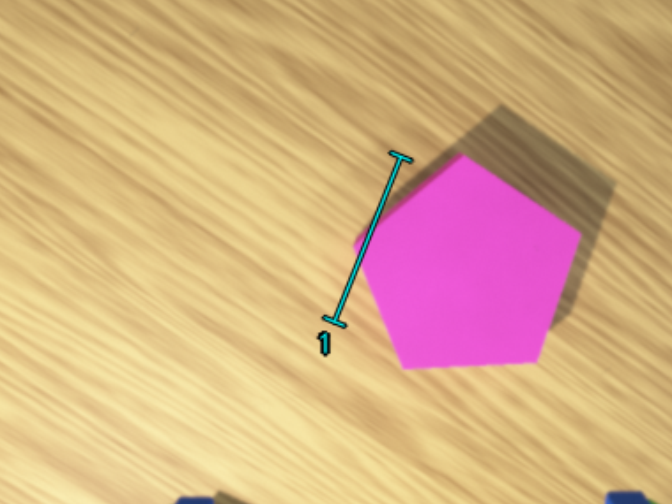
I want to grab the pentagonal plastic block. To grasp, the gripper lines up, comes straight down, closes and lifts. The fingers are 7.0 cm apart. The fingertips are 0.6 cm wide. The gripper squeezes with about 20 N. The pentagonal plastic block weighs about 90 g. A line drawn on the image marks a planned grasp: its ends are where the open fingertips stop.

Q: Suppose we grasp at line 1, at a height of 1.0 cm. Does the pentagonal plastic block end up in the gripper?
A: No.
